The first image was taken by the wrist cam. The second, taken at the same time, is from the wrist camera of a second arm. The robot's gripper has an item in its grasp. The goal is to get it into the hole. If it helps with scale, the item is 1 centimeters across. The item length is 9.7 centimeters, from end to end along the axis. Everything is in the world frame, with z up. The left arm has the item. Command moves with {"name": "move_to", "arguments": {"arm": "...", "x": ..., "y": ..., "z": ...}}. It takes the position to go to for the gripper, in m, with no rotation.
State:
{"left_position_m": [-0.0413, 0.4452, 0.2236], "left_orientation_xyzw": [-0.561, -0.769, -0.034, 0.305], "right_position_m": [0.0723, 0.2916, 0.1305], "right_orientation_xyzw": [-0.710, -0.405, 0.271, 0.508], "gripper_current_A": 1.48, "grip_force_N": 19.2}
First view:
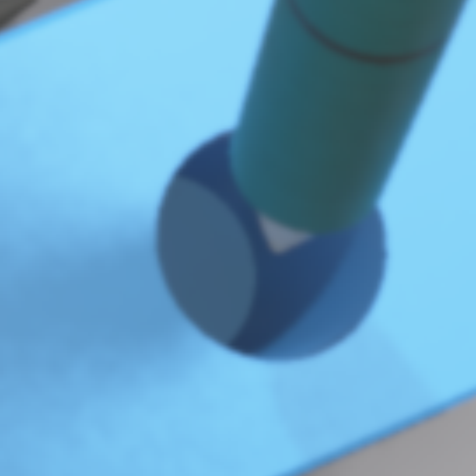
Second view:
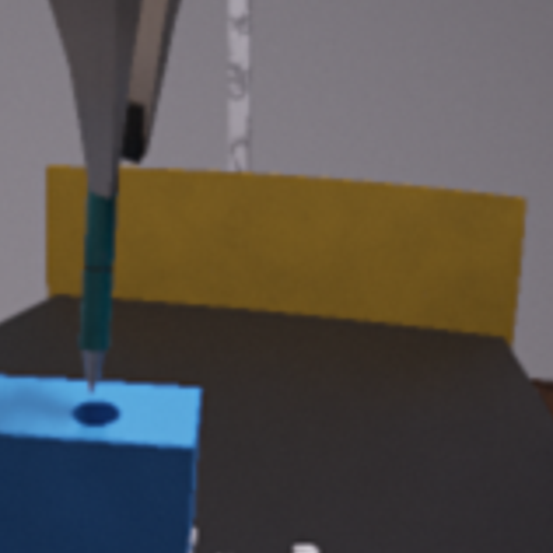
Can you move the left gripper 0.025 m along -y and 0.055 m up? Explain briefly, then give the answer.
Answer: Now at [-0.0413, 0.4452, 0.2236]
Move by [0.0000, -0.0250, 0.0550]
x: -0.0413 + 0.0000 = -0.0413
y: 0.4452 - 0.0250 = 0.4202
z: 0.2236 + 0.0550 = 0.2786
=> {"name": "move_to", "arguments": {"arm": "left", "x": -0.0413, "y": 0.4202, "z": 0.2786}}
